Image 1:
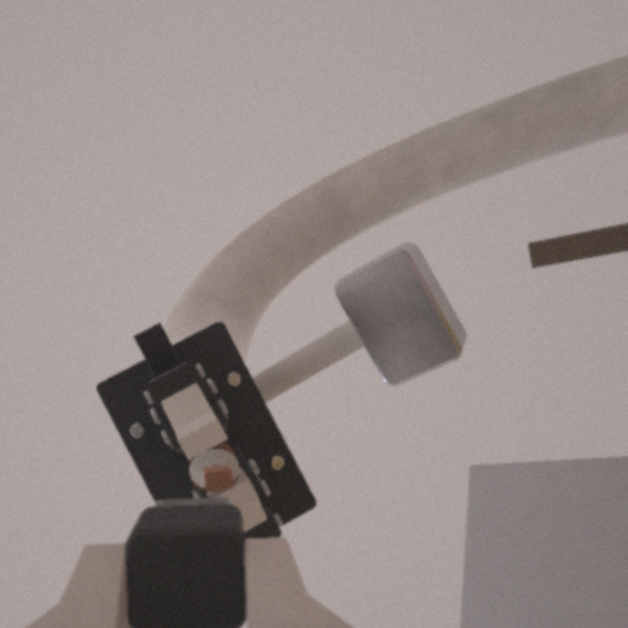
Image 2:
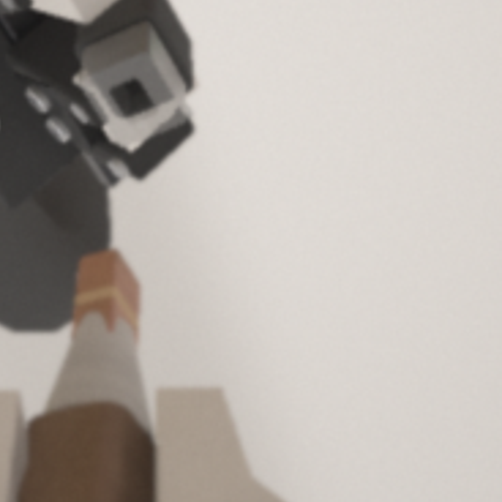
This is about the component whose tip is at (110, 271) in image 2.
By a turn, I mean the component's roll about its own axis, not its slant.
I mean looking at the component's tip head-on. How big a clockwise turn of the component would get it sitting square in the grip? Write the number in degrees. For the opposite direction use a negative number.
-21.6
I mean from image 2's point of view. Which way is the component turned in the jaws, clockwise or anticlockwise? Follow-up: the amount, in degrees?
21.6 deg anticlockwise
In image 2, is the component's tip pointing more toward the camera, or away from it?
away
